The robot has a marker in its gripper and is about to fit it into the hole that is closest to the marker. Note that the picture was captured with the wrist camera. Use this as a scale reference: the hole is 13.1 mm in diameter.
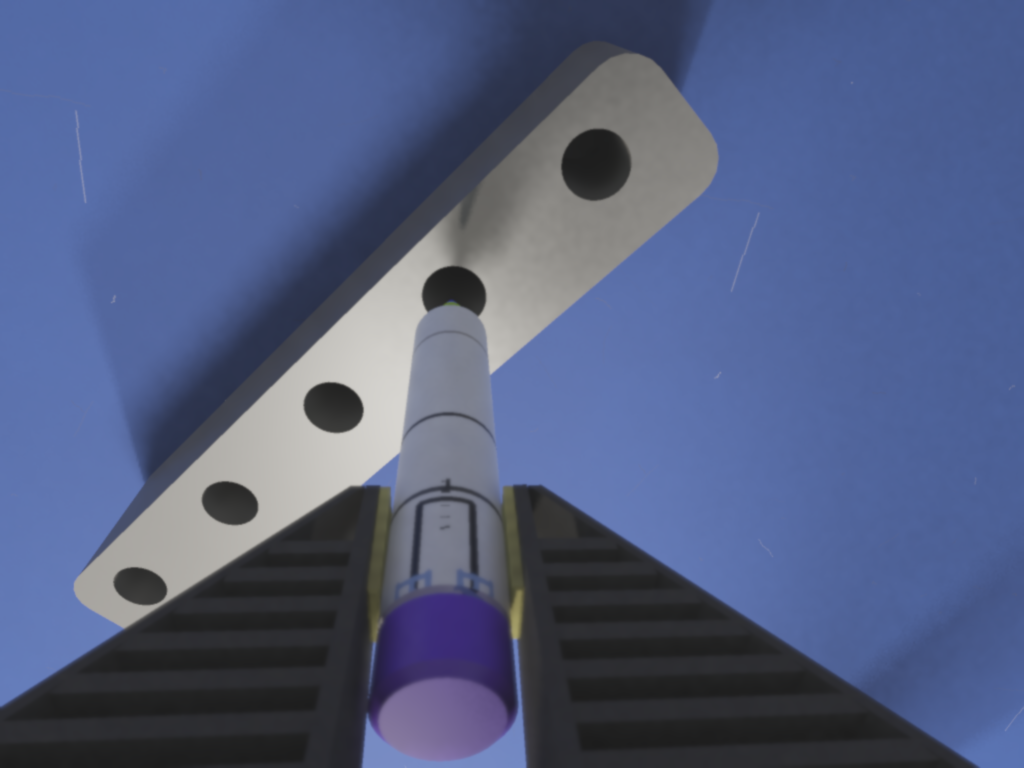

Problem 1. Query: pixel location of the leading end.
(451, 303)
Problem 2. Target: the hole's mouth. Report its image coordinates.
(454, 296)
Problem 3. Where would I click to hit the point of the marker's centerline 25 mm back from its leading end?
(450, 361)
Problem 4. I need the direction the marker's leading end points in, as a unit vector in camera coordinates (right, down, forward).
[-0.07, -0.48, 0.88]
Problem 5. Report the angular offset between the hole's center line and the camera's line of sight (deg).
22
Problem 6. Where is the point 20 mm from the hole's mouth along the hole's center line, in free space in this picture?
(448, 338)
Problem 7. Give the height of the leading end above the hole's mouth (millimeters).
6.5
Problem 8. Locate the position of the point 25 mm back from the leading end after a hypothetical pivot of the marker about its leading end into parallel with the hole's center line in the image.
(443, 361)
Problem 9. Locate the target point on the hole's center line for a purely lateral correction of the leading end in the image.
(452, 309)
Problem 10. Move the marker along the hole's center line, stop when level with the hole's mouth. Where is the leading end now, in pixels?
(453, 290)
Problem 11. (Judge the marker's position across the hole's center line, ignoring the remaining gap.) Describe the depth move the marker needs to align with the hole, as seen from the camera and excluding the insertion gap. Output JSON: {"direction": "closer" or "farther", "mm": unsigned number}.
{"direction": "farther", "mm": 1.2}
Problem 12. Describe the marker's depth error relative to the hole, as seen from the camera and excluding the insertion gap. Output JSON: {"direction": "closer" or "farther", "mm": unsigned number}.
{"direction": "closer", "mm": 1.2}
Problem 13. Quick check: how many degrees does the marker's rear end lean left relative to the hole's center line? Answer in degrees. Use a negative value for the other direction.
-2
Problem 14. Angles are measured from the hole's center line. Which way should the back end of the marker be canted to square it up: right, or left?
It should be canted left.
